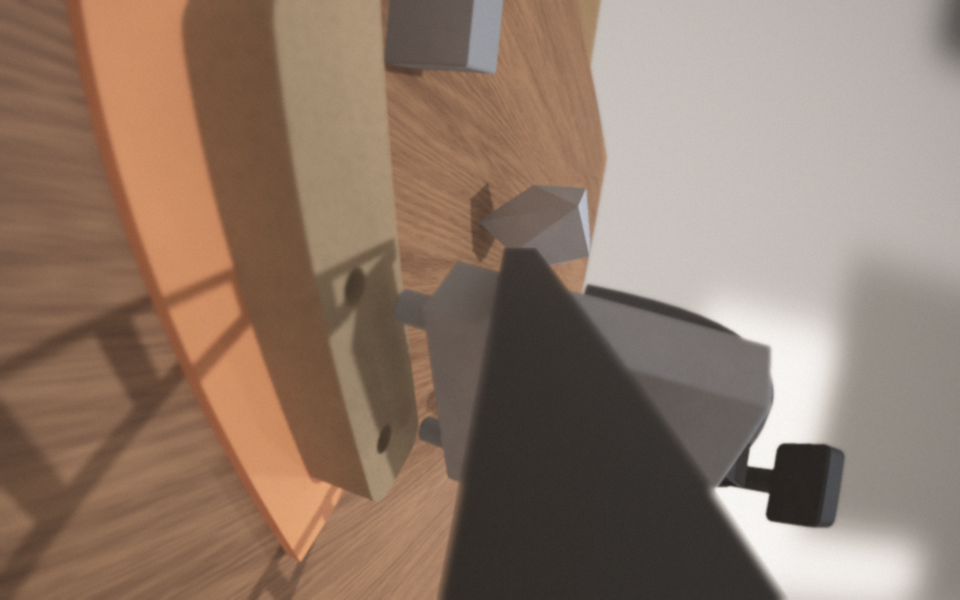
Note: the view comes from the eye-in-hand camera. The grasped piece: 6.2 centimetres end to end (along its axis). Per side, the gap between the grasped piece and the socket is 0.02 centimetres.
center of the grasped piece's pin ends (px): (413, 374)
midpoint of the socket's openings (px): (370, 373)
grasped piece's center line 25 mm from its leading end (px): (528, 413)
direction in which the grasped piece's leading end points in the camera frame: [-0.92, -0.26, 0.31]
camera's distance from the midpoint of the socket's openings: 9.7 cm
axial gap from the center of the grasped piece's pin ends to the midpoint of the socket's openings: 3.4 mm
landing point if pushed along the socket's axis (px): (398, 370)
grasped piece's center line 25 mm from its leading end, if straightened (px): (531, 405)

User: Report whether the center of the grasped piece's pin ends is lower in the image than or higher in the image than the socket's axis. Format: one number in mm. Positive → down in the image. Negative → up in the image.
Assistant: -2.2

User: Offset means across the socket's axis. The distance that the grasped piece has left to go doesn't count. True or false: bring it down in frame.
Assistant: True

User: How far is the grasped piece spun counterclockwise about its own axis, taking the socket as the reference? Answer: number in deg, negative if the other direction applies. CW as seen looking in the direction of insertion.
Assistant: +6

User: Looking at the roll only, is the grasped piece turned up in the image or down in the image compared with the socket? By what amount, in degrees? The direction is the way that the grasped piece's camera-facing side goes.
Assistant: 6° down

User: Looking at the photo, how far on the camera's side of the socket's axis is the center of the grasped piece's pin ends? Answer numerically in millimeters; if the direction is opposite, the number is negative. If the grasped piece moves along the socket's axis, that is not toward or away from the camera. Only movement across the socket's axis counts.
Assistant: -12.4

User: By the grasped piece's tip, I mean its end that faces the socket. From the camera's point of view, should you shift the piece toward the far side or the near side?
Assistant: The near side

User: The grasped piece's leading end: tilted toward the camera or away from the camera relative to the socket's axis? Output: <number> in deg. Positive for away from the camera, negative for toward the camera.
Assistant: +2

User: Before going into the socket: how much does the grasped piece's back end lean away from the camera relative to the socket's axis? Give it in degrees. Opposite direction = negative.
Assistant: -2

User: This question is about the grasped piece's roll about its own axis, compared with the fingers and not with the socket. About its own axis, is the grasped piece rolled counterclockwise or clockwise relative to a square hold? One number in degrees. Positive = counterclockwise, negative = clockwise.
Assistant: +6

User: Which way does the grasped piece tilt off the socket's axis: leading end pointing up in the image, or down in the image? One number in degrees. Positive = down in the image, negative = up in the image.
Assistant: -4
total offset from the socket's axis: 12.6 mm
